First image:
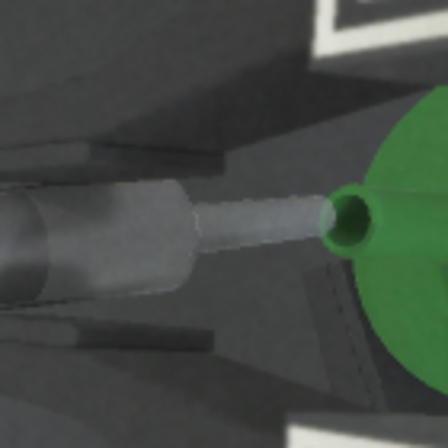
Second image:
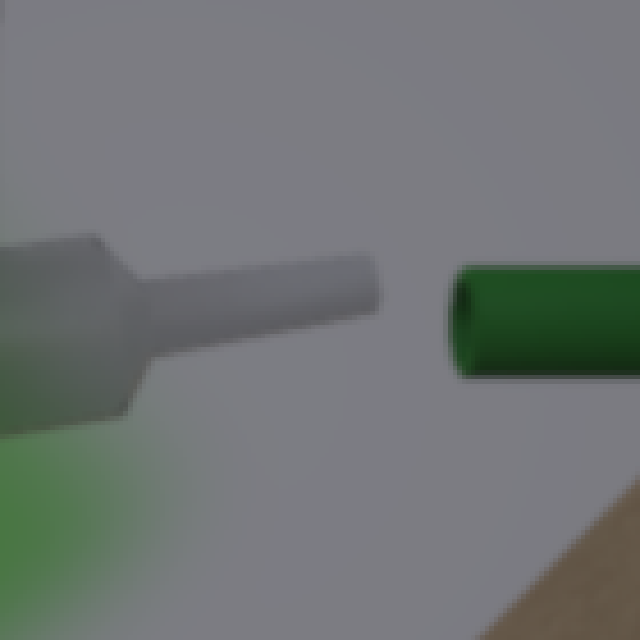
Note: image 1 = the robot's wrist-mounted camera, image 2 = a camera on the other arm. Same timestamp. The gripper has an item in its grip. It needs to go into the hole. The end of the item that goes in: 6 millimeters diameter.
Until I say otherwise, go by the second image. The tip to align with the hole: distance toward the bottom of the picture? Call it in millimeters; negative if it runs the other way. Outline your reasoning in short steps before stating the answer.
Tip at (370, 283), hole at (461, 322)
Gap along the axis ≈ 7.4 mm
Pushed straight in, it lands at (463, 283)
Its miss has a component of 39.0 px toward the top of the picture
Scale that way ≈ 12.74 px/mm
Offset = 39.0 / 12.74 = 3.1 mm
So: 3.1
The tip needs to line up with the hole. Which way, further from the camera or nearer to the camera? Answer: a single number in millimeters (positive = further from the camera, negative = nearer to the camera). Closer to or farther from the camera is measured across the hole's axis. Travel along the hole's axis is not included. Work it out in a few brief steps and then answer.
The second image: tip at (370, 283), hole at (461, 322)
The first image: tip at (320, 215), hole at (347, 220)
Let g be the gap along the axis, d the offset away from the second image's camera, and s the offset downward in the second image
s ≈ -3.1 mm
In the second image it looks 7.0 mm out along the axis: 0.97 g + 0.25 d = 7.0
In the first image it looks -0.4 mm across the axis (down is positive): -0.94 d + 0.33 s = -0.4
Solving: g = 7.4 mm, d = -0.7 mm
So: 0.7
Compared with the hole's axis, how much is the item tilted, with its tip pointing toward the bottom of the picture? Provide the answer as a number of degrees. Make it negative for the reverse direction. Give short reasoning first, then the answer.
Tip at (370, 283)
20 mm back along its center line: (120, 323)
If it were straight, that would be at (113, 281)
The difference has a component of 41.5 px toward the bottom of the picture
At about 13.11 px/mm, that's 41.5 / 13.11 = 3.2 mm
Its back end leans asin(3.2 / 20) = 9° that way, so its tip points toward the top of the picture
So: -9
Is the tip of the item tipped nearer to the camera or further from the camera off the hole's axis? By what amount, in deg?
further, 7°
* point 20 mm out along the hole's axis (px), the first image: (215, 211)
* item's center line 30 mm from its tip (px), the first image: (90, 240)
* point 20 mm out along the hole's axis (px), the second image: (208, 321)
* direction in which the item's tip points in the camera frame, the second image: [0.97, -0.16, 0.20]
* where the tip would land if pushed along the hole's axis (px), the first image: (369, 218)
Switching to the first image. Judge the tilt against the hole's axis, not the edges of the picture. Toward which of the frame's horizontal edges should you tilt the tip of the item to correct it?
Toward the bottom edge
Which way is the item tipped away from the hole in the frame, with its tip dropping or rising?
rising
